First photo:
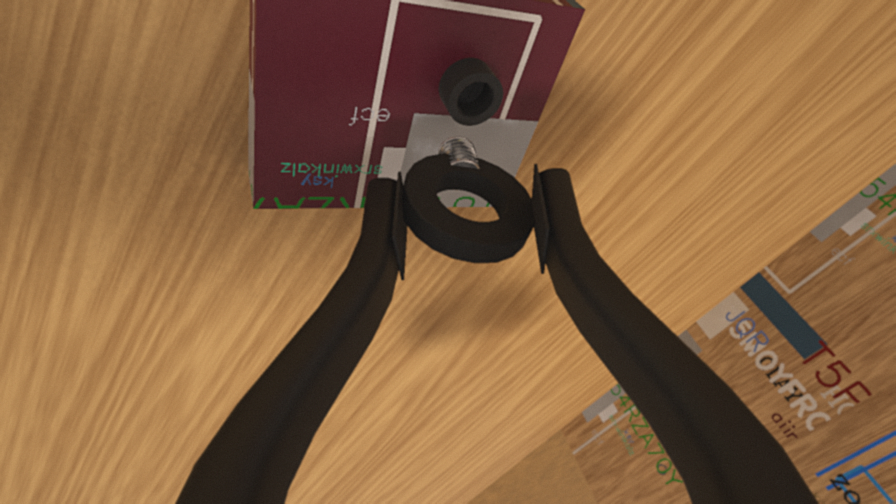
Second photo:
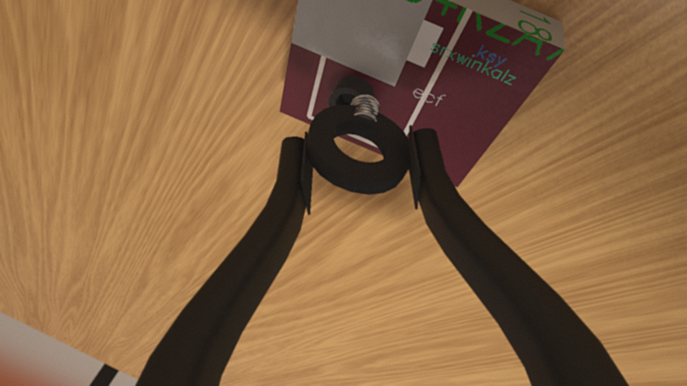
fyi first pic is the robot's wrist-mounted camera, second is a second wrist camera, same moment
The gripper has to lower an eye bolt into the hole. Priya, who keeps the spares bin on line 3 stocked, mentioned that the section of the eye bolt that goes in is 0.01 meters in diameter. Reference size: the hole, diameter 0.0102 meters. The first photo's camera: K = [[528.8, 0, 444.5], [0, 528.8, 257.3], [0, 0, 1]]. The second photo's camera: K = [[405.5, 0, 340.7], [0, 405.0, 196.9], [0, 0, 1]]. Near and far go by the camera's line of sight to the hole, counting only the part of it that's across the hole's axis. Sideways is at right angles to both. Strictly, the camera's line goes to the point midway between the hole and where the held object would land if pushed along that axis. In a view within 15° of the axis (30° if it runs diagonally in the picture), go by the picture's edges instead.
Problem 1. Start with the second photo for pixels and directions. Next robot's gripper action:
Tilt the eye bolt's tail end 10.1° to the left and 3.8° further from the camera, pivoting on its tip. Move the eye bolt 5 mm to the left and 11 mm further from the camera. Then slide it straight in.
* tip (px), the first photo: (455, 151)
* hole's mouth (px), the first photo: (475, 100)
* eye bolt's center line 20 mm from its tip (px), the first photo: (467, 202)
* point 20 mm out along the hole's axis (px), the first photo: (504, 143)
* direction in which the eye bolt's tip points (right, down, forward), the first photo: [-0.13, -0.74, 0.66]
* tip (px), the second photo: (365, 106)
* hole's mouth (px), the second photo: (348, 106)
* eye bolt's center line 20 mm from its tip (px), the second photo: (359, 145)
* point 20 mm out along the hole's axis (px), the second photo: (330, 140)
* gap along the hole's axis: 9 mm
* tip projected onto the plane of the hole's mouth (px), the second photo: (372, 91)
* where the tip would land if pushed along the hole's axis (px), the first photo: (445, 132)
